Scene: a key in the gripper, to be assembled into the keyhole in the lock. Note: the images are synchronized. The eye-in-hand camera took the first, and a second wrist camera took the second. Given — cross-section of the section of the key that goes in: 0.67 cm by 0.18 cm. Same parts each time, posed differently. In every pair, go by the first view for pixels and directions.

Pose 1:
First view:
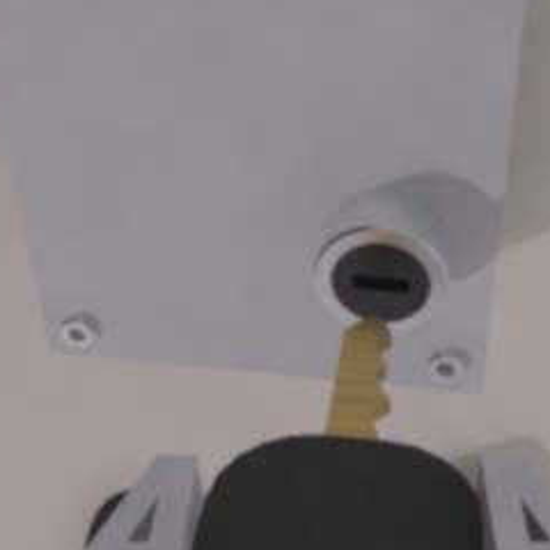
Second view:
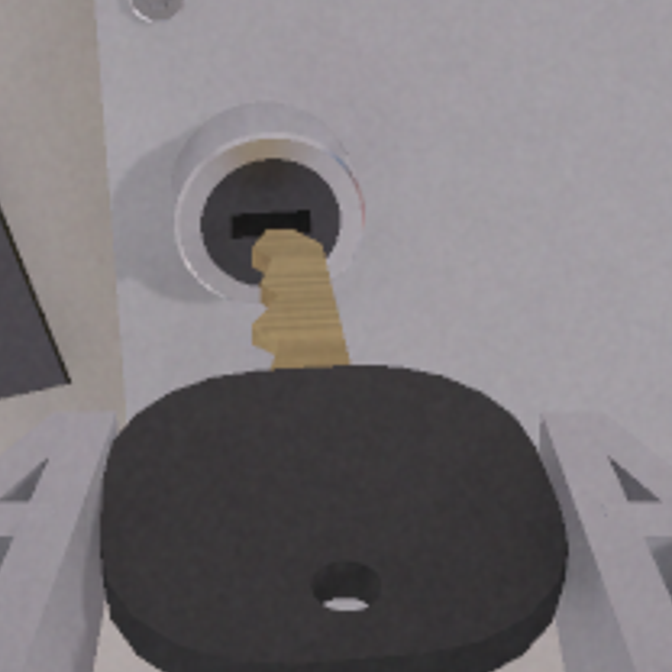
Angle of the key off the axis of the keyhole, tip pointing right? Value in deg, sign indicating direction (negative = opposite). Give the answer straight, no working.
-1
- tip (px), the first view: [373, 323]
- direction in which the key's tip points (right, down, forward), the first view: [0.12, -0.58, 0.81]

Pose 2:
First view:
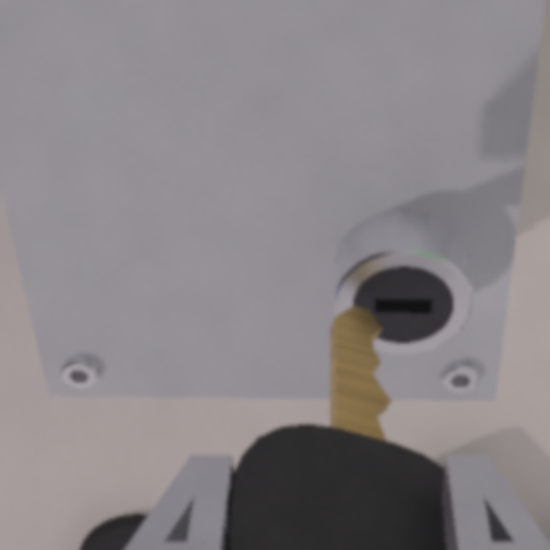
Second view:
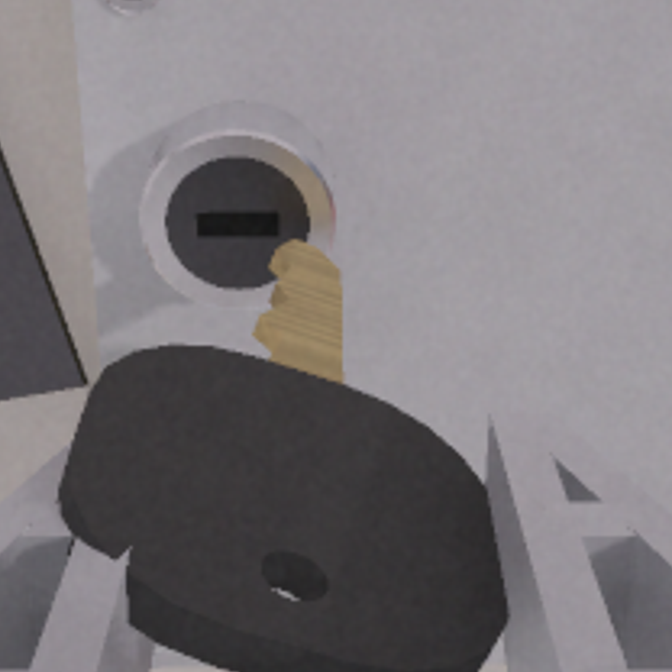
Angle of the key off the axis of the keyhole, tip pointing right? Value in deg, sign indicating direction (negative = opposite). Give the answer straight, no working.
-1
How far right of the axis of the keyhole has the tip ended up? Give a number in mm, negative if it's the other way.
-5.5
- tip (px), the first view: [358, 313]
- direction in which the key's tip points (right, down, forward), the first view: [0.00, -0.62, 0.78]

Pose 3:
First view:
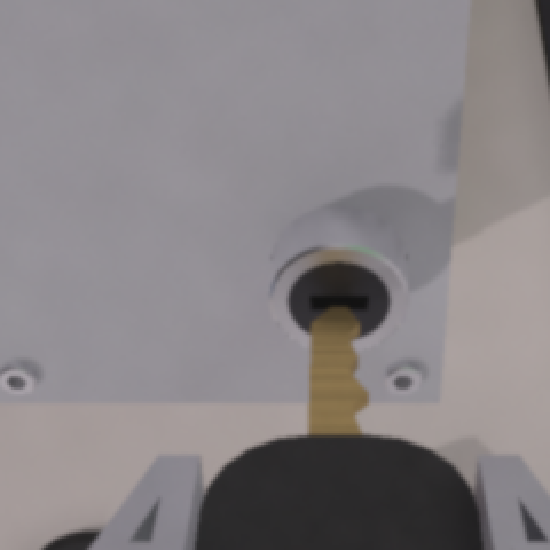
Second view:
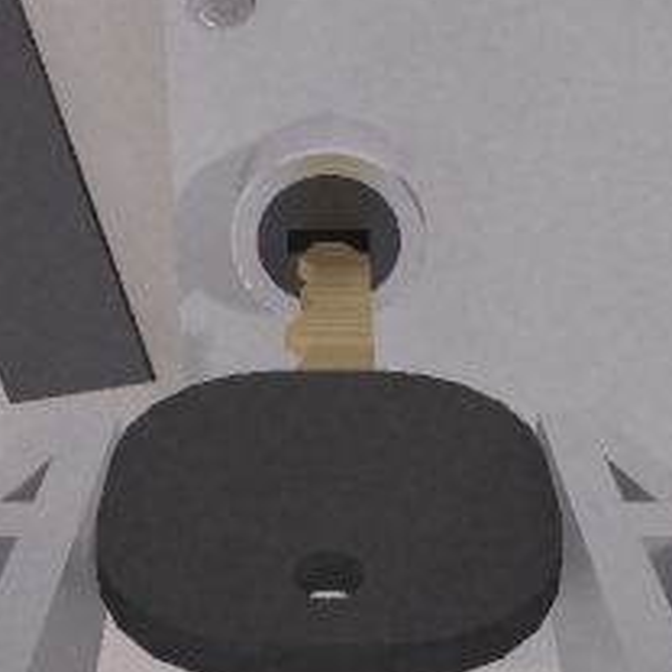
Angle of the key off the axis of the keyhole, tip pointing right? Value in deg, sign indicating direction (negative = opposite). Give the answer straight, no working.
0
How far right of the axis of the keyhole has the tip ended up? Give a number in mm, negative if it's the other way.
0.0
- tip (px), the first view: [339, 313]
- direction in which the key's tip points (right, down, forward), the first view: [0.00, -0.62, 0.78]

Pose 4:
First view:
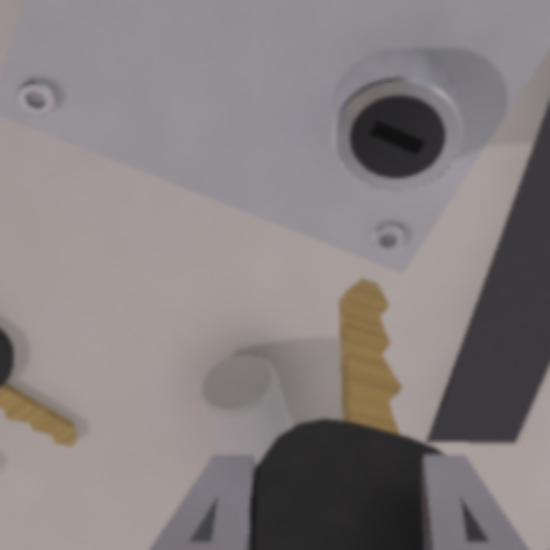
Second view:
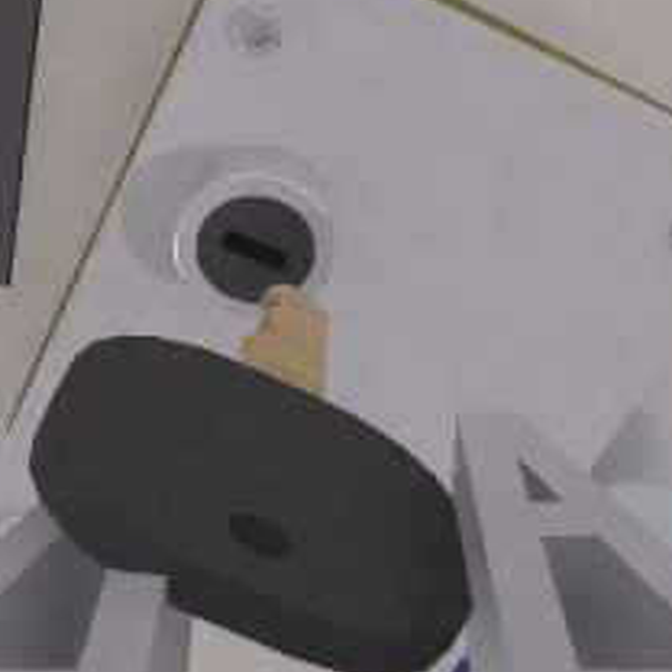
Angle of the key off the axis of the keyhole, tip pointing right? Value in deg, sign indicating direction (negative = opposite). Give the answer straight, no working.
-1
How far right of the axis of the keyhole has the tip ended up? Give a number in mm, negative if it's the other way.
-4.9
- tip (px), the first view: [366, 285]
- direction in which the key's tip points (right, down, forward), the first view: [-0.03, -0.73, 0.68]

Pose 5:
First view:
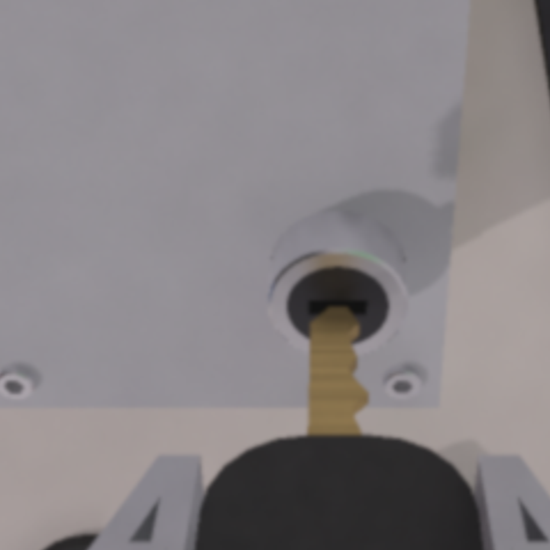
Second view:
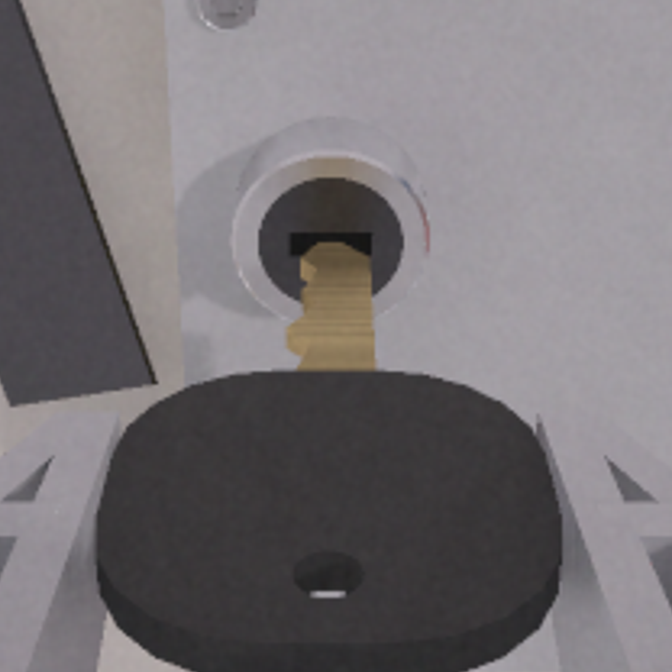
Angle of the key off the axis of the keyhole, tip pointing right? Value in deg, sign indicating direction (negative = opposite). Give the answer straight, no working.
0
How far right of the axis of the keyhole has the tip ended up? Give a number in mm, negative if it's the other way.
0.1
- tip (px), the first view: [338, 313]
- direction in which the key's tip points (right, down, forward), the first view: [0.00, -0.62, 0.78]

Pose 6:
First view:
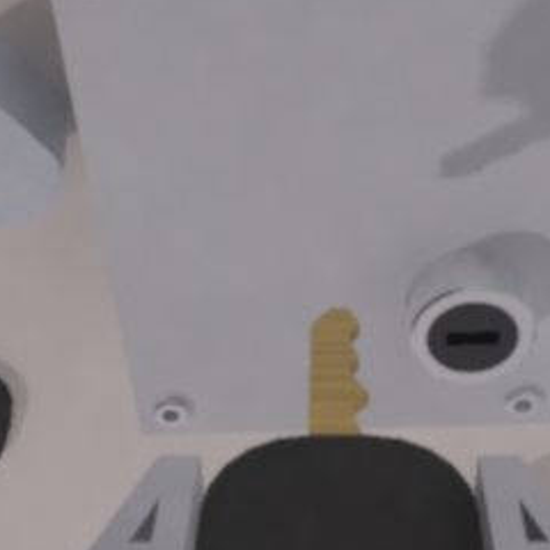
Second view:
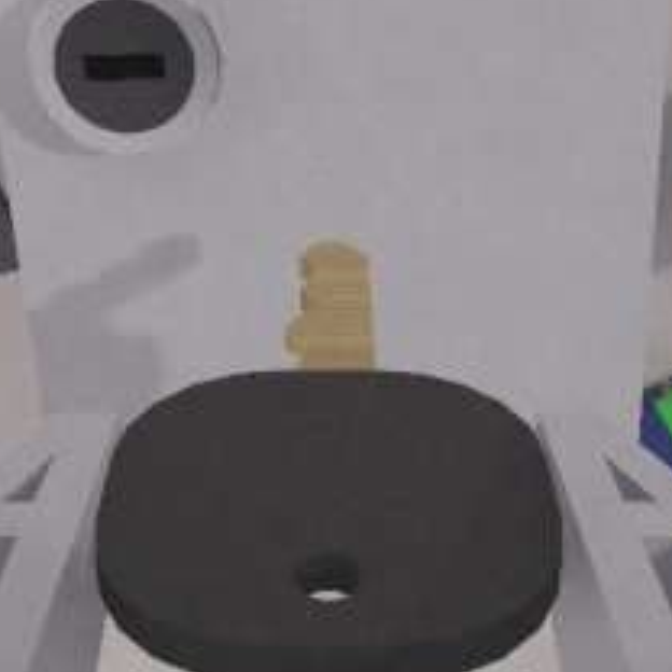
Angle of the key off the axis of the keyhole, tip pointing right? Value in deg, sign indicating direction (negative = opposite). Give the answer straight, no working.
0
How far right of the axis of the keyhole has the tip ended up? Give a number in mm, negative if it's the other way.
-16.8
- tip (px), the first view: [339, 313]
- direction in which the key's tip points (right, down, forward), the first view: [0.00, -0.62, 0.78]
